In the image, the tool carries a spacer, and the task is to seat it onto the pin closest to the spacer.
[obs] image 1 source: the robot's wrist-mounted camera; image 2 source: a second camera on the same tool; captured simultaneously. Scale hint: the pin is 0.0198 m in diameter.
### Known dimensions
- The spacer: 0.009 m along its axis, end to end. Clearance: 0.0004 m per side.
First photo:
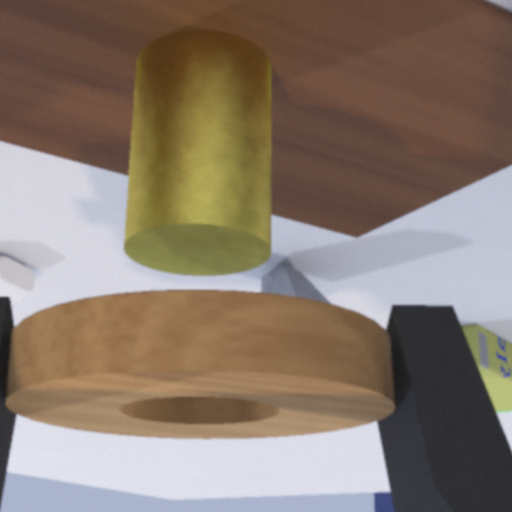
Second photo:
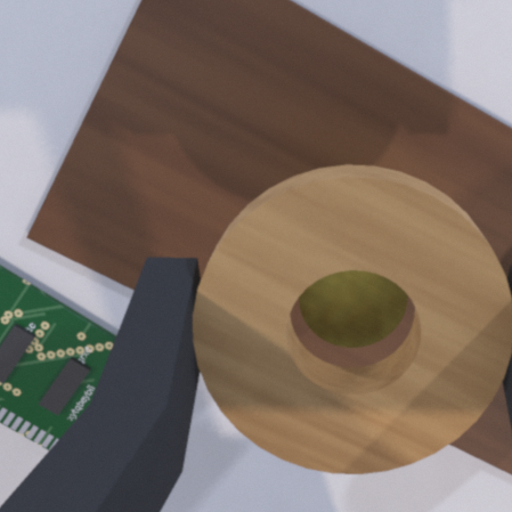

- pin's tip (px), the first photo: (197, 251)
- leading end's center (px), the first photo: (199, 344)
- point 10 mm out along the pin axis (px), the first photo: (194, 324)
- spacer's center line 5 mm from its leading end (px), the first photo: (199, 382)
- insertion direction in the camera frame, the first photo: [0.04, -0.92, 0.39]
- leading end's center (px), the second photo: (352, 310)
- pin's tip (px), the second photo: (353, 298)
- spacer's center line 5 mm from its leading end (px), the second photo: (353, 323)
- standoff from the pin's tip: 0.0119 m
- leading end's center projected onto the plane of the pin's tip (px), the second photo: (349, 282)
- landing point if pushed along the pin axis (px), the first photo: (202, 259)
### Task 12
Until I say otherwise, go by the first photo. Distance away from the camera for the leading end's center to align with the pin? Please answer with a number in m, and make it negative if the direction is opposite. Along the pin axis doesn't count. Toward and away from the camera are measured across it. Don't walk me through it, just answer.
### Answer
-0.0029
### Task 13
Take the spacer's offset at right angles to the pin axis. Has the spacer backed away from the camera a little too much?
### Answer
Yes
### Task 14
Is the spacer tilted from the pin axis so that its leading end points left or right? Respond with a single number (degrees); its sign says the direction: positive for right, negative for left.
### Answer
-1
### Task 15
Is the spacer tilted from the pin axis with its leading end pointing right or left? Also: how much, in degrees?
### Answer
left, 1 deg
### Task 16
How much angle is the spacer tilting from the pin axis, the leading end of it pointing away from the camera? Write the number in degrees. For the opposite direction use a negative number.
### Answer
-1
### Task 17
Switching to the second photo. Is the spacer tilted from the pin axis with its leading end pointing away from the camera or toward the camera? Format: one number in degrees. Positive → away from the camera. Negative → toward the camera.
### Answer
1
